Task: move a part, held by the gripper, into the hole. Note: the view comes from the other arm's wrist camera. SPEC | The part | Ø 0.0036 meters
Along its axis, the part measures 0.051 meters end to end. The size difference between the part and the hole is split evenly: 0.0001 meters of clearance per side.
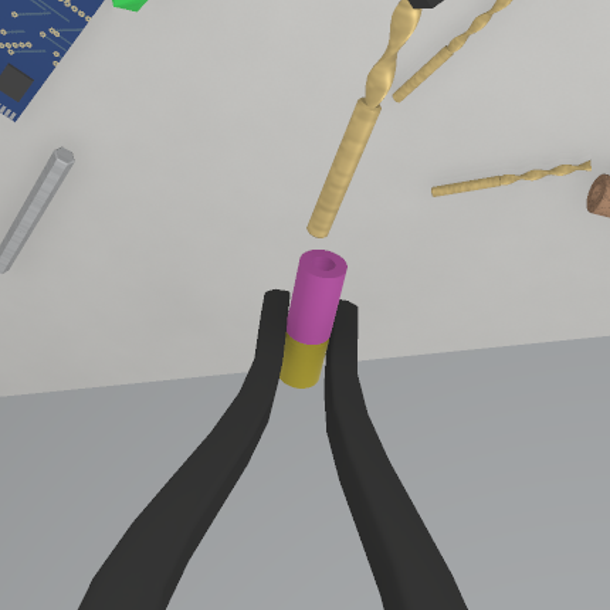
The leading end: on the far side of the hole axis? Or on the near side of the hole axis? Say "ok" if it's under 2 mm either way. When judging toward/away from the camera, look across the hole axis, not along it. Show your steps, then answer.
Leading end at (316, 232), hole at (323, 263)
Gap along the axis ≈ 3.2 mm
Pushed straight in, it lands at (313, 249)
Its miss has a component of 12.0 px to the far side
Scale that way ≈ 3.55 px/mm
Offset = 12.0 / 3.55 = 3.4 mm
So: Far side
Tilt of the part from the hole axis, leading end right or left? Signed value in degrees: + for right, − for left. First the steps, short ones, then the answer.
Leading end at (316, 232)
30 mm back along its center line: (389, 55)
If it were straight, that would be at (356, 47)
The difference has a component of 34.0 px right
At about 7.46 px/mm, that's 34.0 / 7.46 = 4.6 mm
Its tail end leans asin(4.6 / 30) = 9° that way, so its leading end points left
So: -9
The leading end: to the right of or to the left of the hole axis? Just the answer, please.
Left
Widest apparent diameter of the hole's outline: 24 px
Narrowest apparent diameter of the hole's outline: 14 px
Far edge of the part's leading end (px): (318, 226)
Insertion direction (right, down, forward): [-0.10, 0.74, 0.67]
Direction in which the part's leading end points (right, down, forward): [-0.25, 0.70, 0.67]
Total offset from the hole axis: 4.0 mm
